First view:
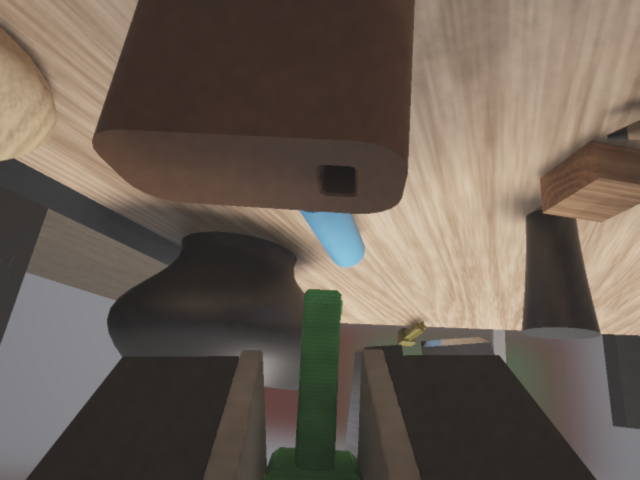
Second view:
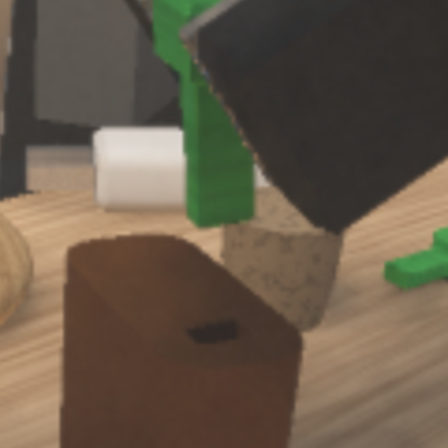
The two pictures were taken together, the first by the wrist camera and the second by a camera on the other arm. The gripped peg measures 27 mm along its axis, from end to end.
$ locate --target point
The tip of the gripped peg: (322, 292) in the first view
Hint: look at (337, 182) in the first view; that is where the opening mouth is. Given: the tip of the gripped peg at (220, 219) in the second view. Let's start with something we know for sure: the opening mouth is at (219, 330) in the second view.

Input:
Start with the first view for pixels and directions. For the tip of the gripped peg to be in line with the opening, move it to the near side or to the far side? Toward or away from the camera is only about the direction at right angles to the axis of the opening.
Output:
Near side

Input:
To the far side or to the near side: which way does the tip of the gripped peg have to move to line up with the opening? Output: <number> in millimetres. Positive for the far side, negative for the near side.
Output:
-1.1

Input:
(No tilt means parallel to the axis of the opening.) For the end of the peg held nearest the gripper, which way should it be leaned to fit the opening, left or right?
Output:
left

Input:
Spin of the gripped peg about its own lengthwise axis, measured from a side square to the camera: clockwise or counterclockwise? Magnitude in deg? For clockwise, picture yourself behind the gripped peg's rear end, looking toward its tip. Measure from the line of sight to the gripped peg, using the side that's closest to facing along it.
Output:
0°

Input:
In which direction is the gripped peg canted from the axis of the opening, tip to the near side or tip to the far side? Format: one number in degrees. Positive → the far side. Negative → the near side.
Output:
-8

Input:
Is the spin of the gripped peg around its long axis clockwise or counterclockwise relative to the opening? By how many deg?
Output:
Clockwise, 5°

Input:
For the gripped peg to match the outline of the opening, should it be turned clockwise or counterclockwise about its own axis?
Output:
Counterclockwise

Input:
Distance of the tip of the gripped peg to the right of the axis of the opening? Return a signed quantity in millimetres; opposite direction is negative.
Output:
-0.4

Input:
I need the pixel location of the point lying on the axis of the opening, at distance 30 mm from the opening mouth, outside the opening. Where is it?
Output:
(311, 434)

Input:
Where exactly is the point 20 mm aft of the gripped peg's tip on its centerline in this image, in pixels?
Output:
(313, 473)

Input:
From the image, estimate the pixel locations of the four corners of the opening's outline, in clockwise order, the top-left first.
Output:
(317, 165), (355, 167), (355, 196), (322, 194)

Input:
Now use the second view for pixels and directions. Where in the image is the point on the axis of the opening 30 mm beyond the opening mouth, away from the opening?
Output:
(242, 90)

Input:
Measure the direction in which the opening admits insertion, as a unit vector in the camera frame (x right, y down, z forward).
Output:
[-0.03, 0.86, 0.52]

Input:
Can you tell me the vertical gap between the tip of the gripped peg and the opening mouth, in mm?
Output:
14.4 mm

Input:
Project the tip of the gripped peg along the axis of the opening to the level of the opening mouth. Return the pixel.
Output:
(210, 330)

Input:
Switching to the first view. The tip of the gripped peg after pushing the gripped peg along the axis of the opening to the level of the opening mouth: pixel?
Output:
(334, 185)
